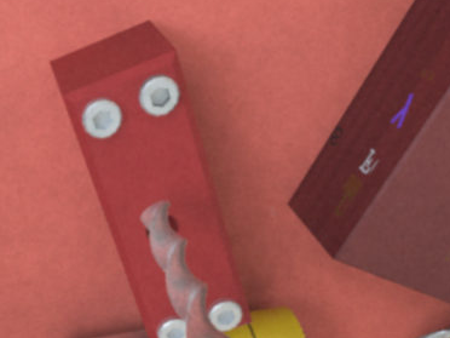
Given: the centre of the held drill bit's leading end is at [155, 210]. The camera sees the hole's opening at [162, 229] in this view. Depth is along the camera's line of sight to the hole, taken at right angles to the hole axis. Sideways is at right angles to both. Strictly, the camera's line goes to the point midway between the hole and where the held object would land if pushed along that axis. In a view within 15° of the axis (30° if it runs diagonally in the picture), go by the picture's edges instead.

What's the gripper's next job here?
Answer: Shift the held drill bit 10.0 mm to the far side. Then push it straight in.
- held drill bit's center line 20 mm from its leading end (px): [178, 268]
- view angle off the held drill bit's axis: 27°
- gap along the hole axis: 11.4 mm
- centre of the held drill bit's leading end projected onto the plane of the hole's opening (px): [142, 185]
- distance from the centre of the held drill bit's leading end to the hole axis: 10.0 mm
